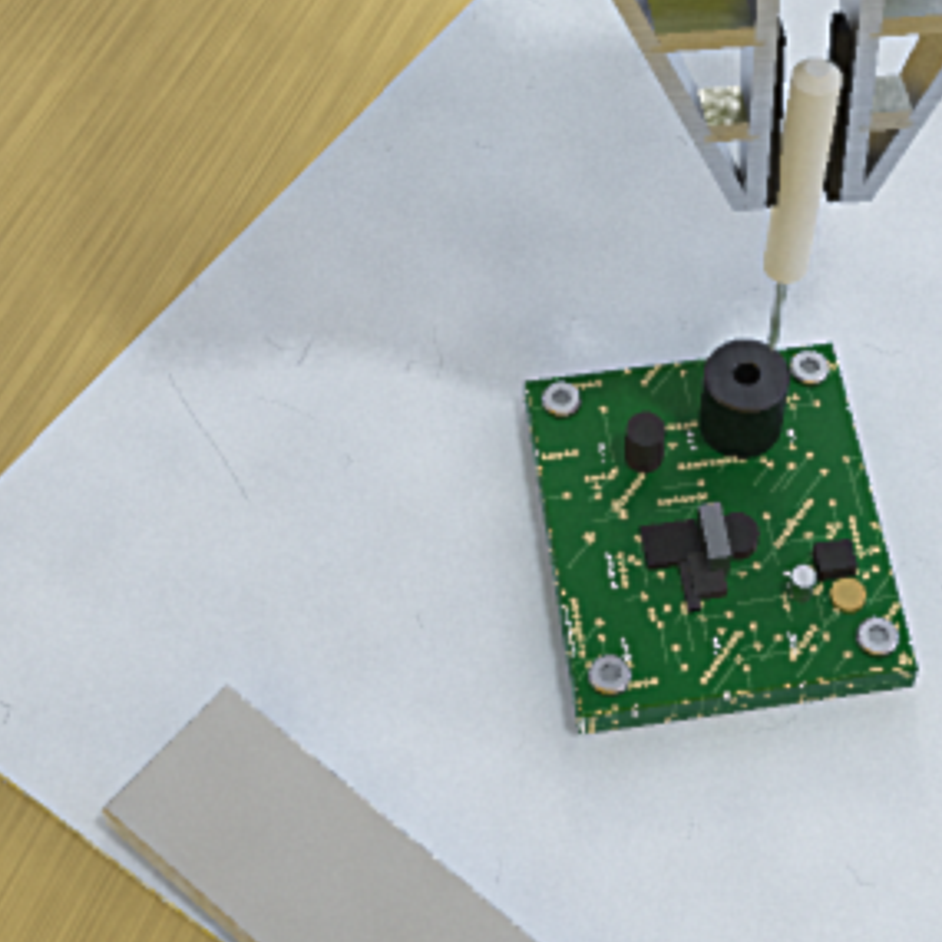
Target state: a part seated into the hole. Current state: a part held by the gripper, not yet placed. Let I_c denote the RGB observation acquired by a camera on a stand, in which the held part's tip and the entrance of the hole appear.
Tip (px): (771, 350)
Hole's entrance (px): (747, 373)
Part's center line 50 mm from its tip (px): (805, 144)
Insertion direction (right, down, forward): [-0.03, 0.60, 0.80]
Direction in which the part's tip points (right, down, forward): [-0.04, 0.63, 0.77]
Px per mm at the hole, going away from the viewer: 5.3
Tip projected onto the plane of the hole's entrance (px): (765, 392)
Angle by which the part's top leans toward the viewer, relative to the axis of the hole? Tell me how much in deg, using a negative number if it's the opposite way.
-2.2
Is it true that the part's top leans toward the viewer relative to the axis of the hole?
No
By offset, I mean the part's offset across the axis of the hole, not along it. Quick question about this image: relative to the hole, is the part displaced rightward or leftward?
It's displaced rightward.
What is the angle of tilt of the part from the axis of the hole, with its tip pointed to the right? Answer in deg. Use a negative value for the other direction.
-0.5
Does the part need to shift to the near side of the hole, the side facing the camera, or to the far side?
far
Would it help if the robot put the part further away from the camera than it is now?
Yes
